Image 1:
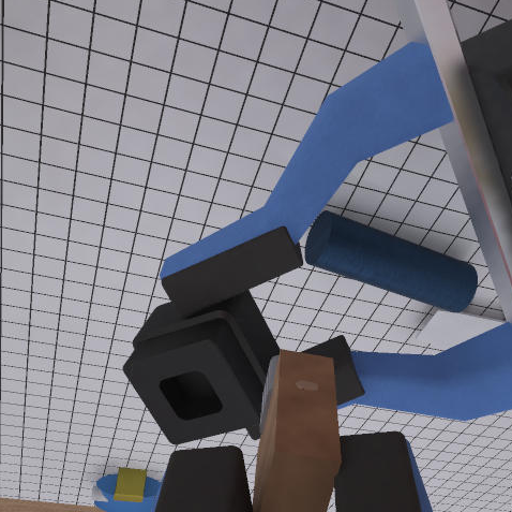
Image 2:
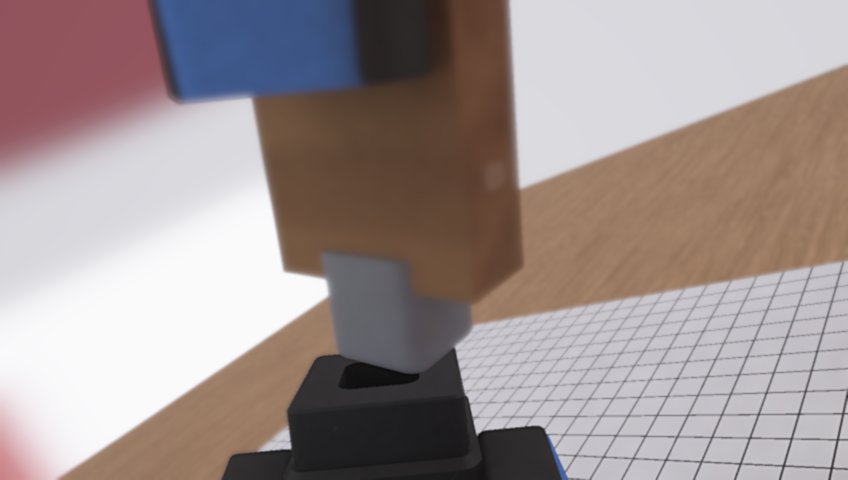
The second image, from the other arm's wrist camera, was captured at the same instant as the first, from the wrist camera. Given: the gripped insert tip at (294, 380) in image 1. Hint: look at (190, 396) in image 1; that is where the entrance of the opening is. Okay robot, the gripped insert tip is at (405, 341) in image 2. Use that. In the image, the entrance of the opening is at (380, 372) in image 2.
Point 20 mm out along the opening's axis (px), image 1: (158, 463)
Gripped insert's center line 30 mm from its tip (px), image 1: (292, 505)
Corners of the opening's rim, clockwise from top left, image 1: (155, 381), (201, 368), (226, 410), (180, 422)
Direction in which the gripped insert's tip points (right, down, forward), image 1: [-0.01, -0.40, 0.92]
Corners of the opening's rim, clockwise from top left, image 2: (346, 363), (419, 356), (419, 382), (335, 390)
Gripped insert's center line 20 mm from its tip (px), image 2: (381, 135)
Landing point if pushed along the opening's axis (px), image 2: (419, 472)
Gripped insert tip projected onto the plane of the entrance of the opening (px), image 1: (306, 339)
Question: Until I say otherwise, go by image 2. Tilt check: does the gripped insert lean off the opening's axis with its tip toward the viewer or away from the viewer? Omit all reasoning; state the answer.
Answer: Away
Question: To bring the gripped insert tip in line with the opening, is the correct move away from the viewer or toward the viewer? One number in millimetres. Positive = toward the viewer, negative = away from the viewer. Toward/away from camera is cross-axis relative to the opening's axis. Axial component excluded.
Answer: -31
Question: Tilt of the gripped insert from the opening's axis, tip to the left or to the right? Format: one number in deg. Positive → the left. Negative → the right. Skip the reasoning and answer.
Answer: -1.2
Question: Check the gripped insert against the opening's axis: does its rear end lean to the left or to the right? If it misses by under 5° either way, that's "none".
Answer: none
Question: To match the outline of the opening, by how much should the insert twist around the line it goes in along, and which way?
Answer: Anticlockwise, 35.6°.
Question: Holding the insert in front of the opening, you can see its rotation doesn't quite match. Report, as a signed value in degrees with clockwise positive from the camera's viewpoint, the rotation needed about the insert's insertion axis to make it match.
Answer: -35.6 degrees
